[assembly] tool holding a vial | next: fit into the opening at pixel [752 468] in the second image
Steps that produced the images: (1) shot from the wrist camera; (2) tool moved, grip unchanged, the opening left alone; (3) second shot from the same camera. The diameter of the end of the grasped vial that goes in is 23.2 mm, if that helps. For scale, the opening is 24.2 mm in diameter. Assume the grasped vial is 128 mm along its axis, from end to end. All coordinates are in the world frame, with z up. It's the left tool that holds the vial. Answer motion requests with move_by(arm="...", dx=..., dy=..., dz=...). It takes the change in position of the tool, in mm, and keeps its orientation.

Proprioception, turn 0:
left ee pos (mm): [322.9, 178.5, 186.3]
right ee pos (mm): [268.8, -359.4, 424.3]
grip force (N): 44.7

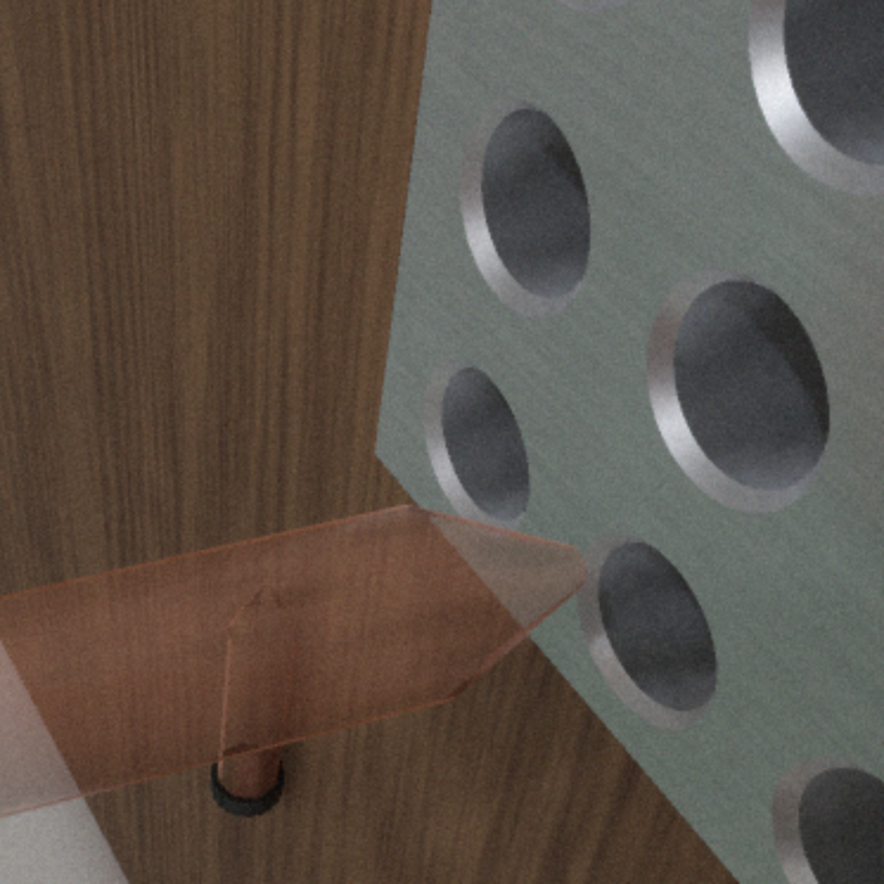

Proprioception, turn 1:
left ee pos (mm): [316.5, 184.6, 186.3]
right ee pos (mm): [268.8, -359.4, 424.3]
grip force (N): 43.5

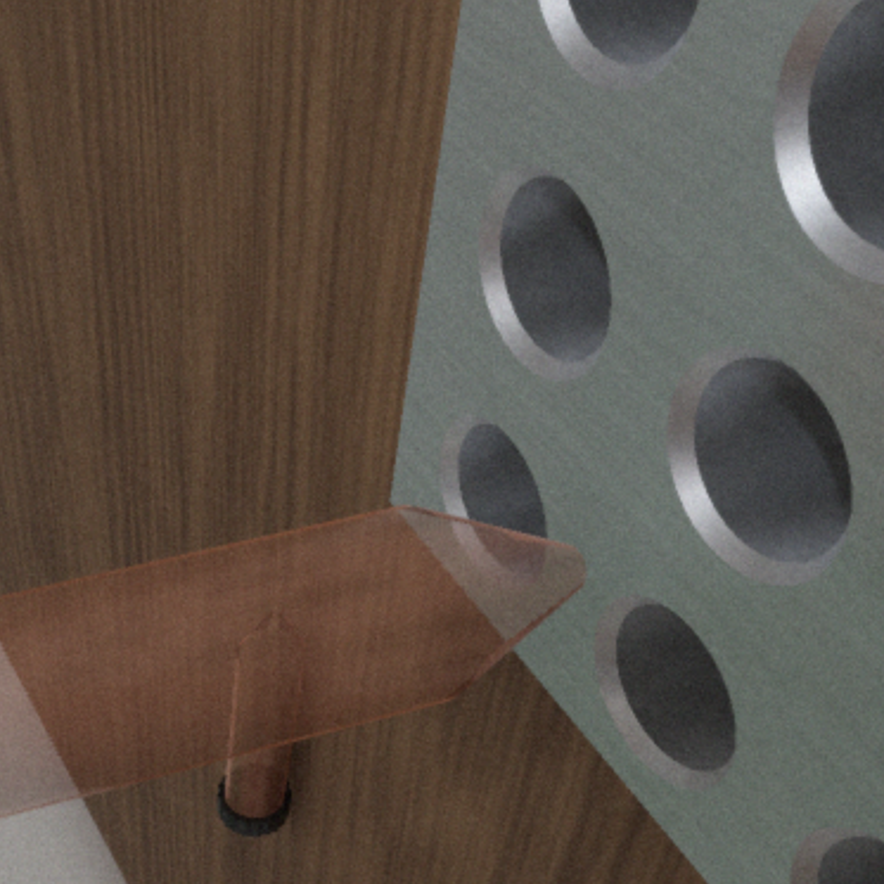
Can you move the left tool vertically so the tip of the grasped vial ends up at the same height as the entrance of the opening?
move_by(arm="left", dx=0.0, dy=0.0, dz=-20.0)
